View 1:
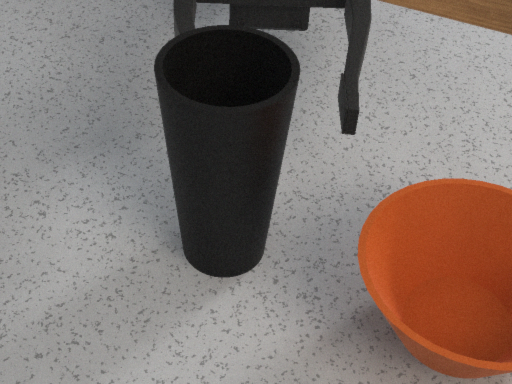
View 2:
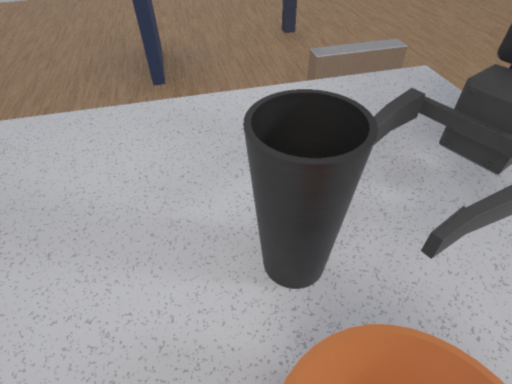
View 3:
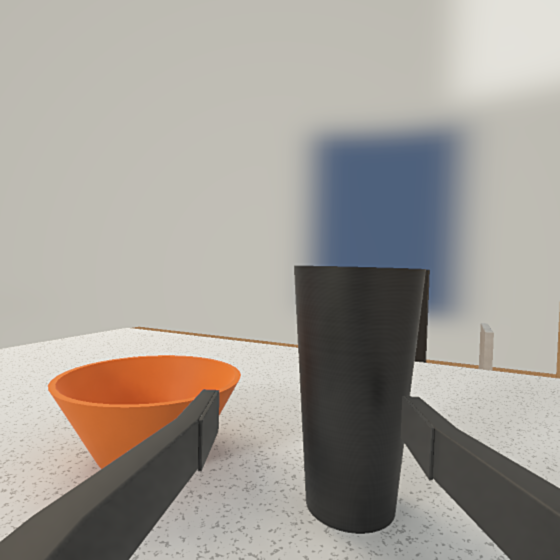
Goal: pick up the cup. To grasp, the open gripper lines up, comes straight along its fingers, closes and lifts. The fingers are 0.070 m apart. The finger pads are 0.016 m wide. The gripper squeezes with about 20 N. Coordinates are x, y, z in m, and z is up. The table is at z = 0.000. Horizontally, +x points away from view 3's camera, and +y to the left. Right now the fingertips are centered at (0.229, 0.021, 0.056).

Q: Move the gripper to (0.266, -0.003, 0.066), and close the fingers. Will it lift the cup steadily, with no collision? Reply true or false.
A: true

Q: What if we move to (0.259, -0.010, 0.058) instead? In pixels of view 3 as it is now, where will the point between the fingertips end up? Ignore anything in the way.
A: (371, 385)

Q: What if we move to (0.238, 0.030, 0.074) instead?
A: (286, 360)
